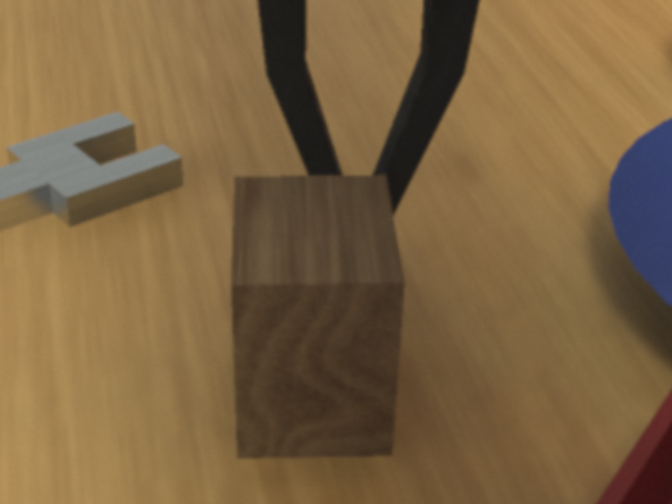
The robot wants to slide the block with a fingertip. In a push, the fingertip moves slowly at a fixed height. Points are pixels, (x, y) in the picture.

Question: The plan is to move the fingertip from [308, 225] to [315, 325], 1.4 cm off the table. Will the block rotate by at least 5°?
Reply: No.
